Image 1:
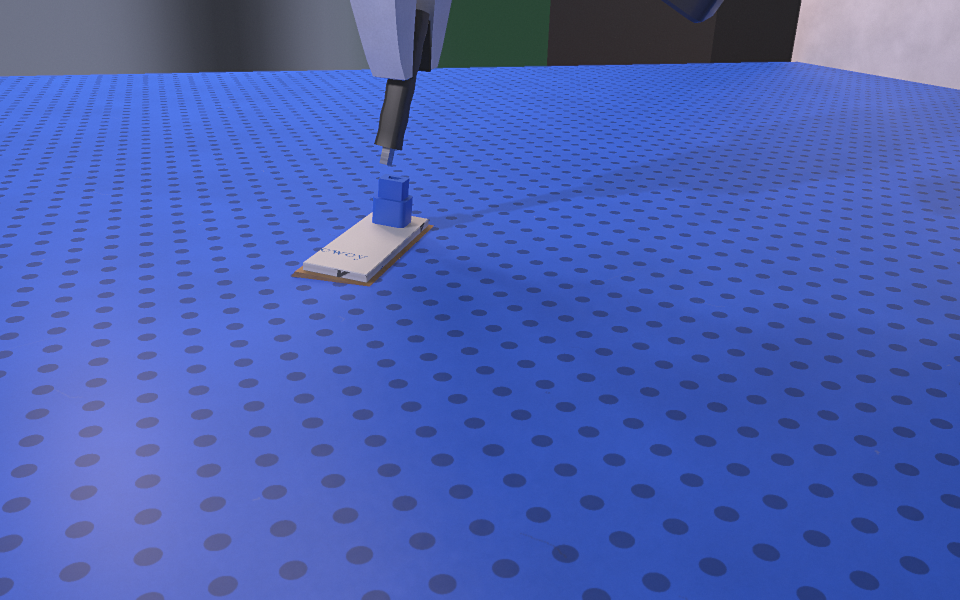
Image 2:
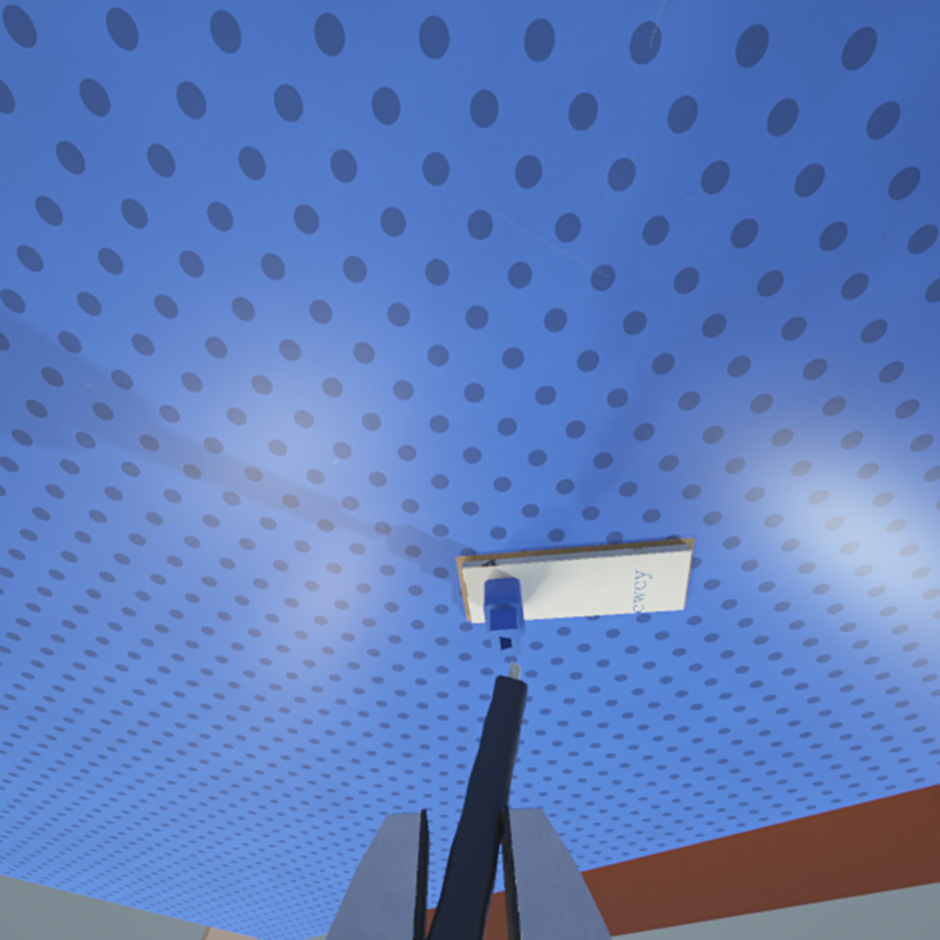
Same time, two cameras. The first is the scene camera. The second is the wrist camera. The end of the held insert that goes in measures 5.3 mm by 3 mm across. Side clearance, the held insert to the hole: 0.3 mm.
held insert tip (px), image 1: [384, 164]
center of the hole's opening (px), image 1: [394, 178]
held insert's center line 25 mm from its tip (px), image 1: [396, 105]
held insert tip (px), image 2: [515, 669]
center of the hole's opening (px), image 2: [505, 643]
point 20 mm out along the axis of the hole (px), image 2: [509, 708]
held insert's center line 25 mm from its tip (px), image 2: [496, 757]
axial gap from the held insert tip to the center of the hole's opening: 6.0 mm
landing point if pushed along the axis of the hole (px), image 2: [514, 651]
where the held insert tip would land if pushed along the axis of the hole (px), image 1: [383, 177]
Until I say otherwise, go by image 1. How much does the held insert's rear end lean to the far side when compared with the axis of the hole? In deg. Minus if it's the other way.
12
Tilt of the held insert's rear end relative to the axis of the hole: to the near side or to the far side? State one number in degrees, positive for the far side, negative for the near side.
12
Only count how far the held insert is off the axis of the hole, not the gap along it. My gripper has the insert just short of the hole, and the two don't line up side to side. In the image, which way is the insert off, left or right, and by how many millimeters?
Left, 4.4 mm
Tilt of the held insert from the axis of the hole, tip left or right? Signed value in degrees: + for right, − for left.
-9
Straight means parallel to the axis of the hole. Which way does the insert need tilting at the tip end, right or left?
Right
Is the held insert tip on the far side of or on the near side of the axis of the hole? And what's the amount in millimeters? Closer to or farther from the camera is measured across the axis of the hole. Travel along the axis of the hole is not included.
near side, 0.8 mm
